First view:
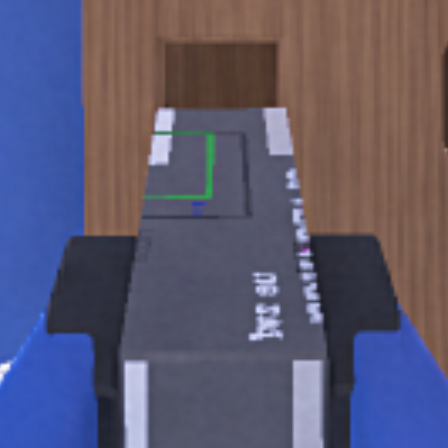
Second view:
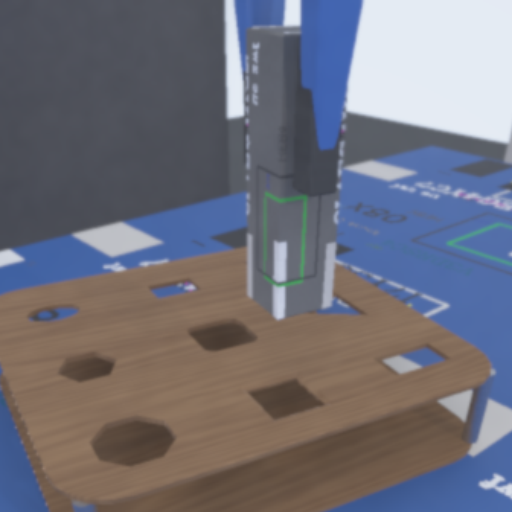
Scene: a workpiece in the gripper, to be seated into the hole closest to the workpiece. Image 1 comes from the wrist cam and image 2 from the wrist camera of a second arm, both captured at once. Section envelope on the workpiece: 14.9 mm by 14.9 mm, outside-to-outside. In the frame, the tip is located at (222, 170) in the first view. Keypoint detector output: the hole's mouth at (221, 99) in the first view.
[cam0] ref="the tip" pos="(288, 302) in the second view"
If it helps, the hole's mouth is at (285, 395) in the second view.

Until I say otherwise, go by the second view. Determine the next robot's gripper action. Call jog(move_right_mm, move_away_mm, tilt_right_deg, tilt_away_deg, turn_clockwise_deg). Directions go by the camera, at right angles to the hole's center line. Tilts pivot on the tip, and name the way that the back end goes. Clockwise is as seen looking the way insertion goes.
jog(0.0, 0.0, 0, 0, 0)
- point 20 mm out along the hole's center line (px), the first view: (222, 150)
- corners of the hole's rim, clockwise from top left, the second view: (246, 388), (295, 375), (325, 402), (274, 417)
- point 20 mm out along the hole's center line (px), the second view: (287, 328)
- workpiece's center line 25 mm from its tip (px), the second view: (292, 196)
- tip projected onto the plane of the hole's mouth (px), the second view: (285, 395)
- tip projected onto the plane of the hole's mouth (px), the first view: (221, 99)
